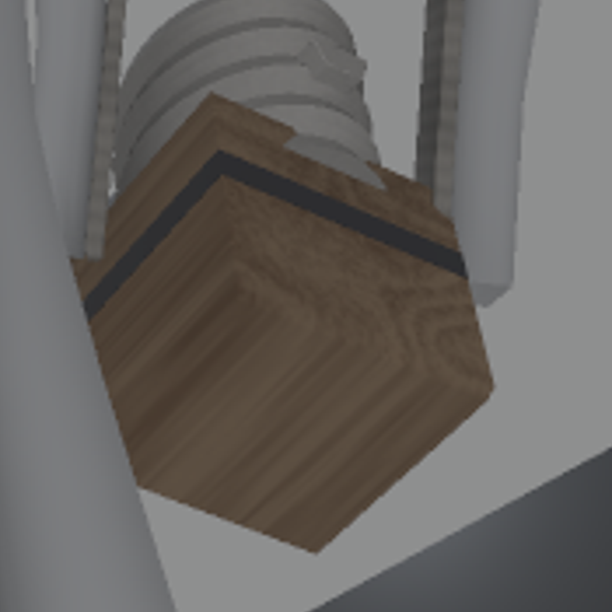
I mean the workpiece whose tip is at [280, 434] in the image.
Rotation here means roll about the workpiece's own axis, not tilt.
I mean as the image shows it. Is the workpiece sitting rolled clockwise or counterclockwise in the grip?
clockwise
